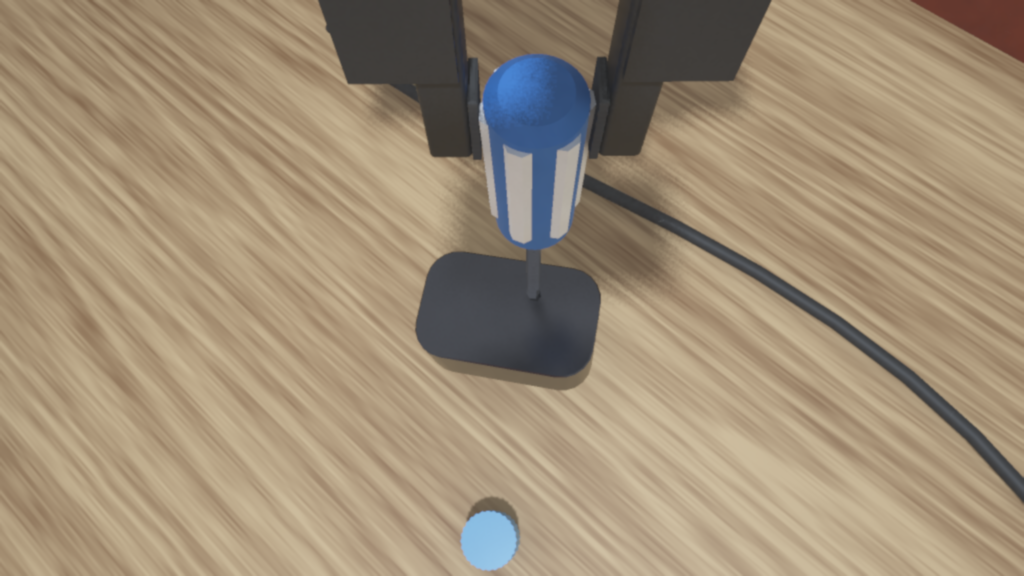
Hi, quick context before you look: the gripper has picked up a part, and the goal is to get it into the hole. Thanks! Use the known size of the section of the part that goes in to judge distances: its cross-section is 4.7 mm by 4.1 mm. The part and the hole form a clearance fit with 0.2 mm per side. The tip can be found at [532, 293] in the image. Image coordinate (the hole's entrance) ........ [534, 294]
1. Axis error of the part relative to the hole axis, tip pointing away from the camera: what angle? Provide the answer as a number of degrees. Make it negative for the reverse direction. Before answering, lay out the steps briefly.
If it were straight, the part would be seen about 17° from end-on
It's seen about 16° from end-on
Its tail end leans 17 - 16 = 1° toward the camera, so its tip points away from the camera
=> 1

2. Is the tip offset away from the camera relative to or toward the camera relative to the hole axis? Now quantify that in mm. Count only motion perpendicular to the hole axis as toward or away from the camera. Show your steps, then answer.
Tip at [532, 293], hole at [534, 294]
Gap along the axis ≈ 1.5 mm
Pushed straight in, it lands at [533, 294]
Its miss has a component of 0.6 px away from the camera
Scale that way ≈ 2.56 px/mm
Offset = 0.6 / 2.56 = 0.2 mm
=> away, 0.2 mm

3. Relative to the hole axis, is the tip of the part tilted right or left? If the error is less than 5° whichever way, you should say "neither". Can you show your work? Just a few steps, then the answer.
Tip at [532, 293]
50 mm back along its center line: [533, 246]
If it were straight, that would be at [523, 245]
The difference has a component of 9.8 px right
At about 3.31 px/mm, that's 9.8 / 3.31 = 3.0 mm
Its tail end leans asin(3.0 / 50) = 3° that way, so its tip points left
=> neither

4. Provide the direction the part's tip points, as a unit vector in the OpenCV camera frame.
[0.02, 0.30, 0.95]

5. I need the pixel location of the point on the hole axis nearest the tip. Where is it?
[534, 293]
